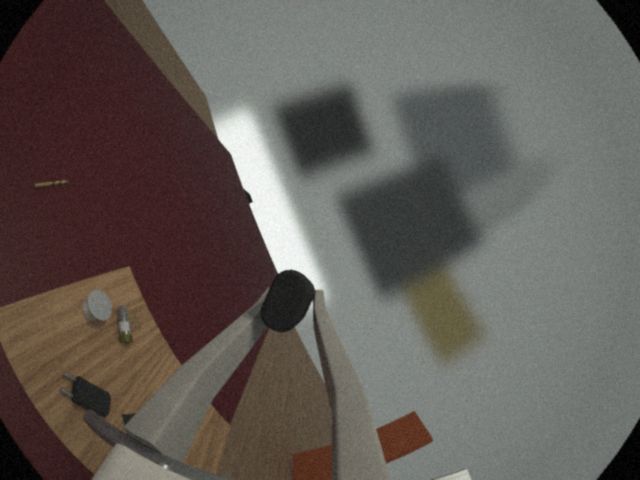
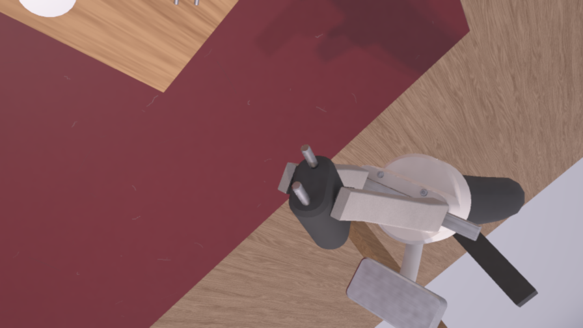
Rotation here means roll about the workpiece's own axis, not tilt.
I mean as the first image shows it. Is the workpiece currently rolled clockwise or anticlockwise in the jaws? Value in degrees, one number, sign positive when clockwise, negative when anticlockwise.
22
